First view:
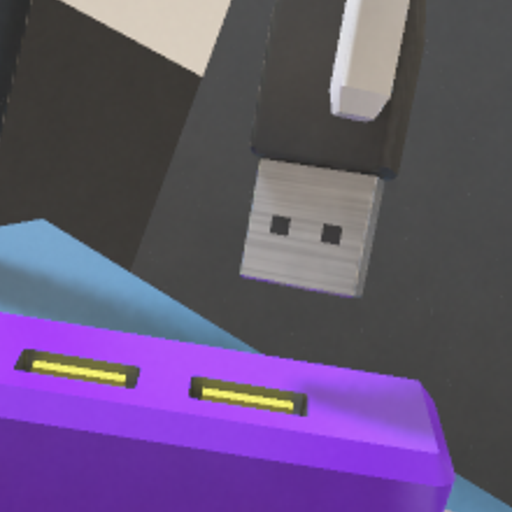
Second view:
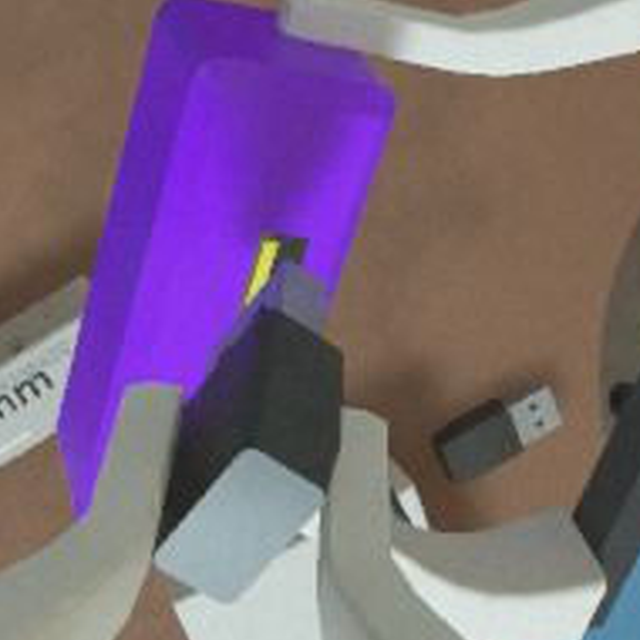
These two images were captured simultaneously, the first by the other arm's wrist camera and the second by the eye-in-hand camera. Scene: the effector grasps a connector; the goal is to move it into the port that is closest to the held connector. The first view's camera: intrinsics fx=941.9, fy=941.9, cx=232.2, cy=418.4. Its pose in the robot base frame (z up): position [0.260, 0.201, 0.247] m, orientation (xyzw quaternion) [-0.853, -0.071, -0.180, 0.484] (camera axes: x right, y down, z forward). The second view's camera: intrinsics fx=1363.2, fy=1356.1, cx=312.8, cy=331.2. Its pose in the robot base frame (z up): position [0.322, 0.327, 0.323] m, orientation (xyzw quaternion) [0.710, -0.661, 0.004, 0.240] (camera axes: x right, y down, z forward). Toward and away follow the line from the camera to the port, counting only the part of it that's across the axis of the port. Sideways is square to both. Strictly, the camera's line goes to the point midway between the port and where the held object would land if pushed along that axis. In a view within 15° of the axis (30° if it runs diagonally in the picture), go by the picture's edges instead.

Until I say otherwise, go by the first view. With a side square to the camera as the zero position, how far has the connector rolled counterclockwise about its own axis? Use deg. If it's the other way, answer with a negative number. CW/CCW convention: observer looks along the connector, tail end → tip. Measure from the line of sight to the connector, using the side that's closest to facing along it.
-14
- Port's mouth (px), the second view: (269, 290)
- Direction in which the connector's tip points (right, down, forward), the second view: [0.03, -0.47, 0.88]
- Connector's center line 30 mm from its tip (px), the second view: (239, 520)
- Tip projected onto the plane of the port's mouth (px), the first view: (280, 381)
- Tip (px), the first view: (300, 287)
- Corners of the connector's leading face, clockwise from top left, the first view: (238, 276), (251, 277), (361, 298), (353, 298)
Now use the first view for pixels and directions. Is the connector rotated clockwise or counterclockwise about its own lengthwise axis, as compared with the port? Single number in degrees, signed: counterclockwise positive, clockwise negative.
-19
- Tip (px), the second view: (267, 318)
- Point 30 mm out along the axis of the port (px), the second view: (368, 485)
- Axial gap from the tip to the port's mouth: 11.0 mm
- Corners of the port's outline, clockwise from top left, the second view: (262, 231), (311, 237), (275, 346), (228, 342)
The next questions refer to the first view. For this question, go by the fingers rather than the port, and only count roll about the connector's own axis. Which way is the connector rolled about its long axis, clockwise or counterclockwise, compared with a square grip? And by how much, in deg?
Clockwise, 28°
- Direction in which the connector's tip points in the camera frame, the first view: [-0.17, 0.97, 0.19]
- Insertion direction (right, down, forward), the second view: [-0.29, -0.54, 0.79]
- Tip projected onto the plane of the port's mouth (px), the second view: (236, 256)
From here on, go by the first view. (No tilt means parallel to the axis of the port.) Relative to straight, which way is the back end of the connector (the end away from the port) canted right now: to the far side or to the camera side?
Far side
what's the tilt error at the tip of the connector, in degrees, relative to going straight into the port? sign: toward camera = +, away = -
+20°
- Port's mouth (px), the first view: (249, 395)
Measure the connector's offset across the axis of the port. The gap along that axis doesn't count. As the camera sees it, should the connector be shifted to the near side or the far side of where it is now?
the near side
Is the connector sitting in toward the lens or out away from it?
out
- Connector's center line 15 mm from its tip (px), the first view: (328, 136)
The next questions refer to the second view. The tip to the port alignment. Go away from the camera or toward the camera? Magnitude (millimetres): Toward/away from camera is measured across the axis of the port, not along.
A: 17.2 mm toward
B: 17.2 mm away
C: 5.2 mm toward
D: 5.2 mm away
D
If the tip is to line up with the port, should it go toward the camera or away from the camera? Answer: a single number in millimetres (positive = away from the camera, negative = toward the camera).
5.2
